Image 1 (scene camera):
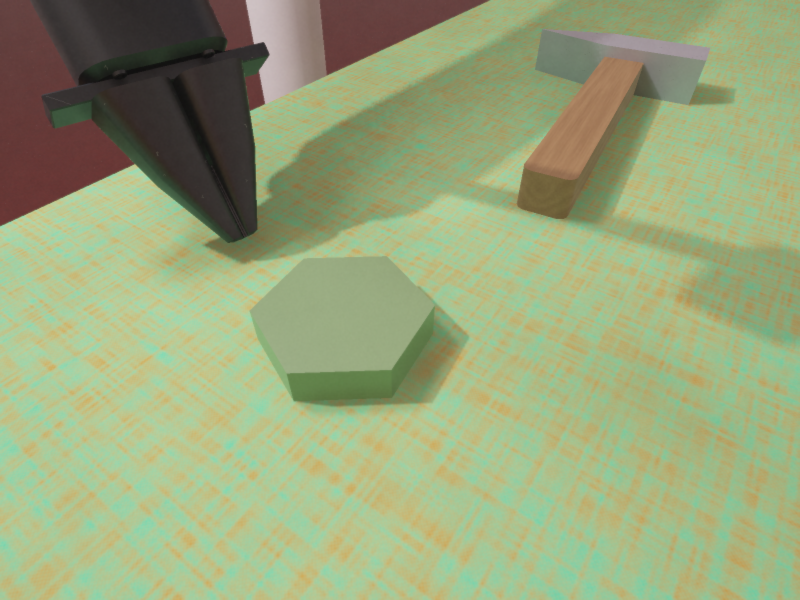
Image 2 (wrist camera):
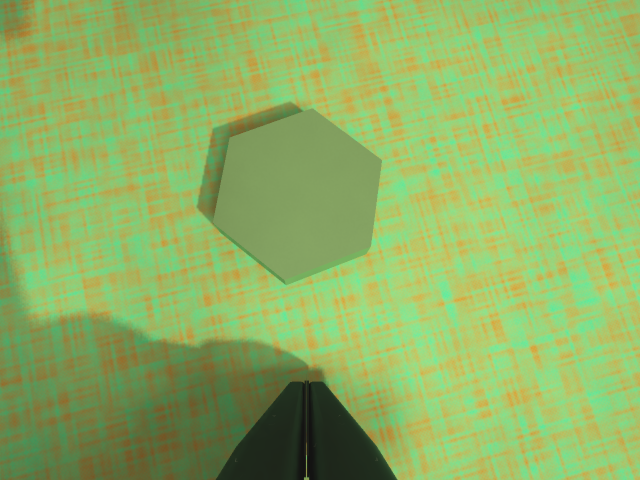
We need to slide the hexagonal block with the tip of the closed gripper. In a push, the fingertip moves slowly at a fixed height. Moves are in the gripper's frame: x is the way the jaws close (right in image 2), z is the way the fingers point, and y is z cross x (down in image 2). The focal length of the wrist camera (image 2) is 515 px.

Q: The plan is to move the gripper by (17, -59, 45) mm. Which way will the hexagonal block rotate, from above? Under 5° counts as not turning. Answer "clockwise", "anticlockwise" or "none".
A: anticlockwise
